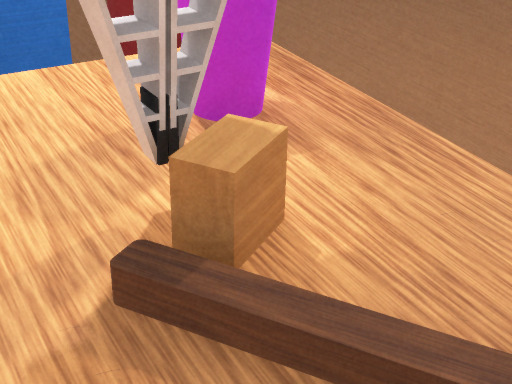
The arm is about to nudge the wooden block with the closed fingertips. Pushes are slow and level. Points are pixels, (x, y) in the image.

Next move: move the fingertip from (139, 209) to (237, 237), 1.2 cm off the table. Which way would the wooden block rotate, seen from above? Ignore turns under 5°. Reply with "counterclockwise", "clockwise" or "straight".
counterclockwise
